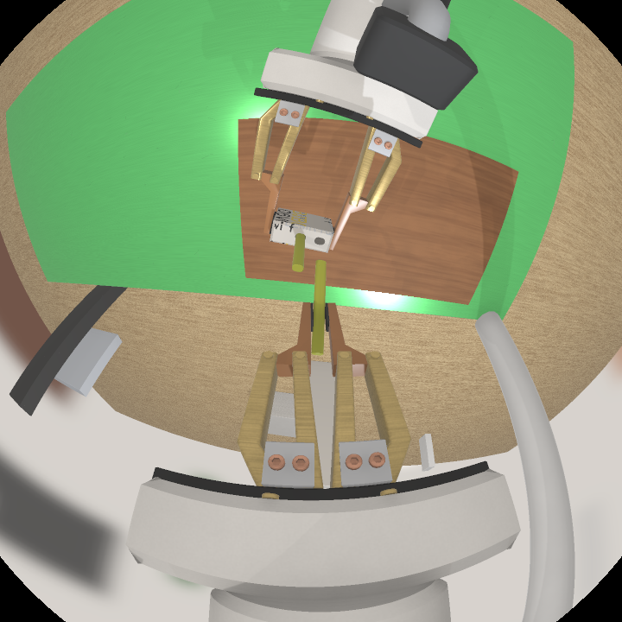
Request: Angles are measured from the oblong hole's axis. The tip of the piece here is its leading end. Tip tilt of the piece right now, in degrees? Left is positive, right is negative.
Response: -5°
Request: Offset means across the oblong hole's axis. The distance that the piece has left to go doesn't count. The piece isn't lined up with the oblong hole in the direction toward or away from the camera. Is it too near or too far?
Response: Too far
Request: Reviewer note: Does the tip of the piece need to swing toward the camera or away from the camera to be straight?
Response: The tip needs to swing 28° away from the camera.
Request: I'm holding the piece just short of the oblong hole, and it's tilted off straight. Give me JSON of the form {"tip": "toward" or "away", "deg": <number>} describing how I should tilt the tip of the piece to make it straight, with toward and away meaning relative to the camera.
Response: {"tip": "away", "deg": 28}
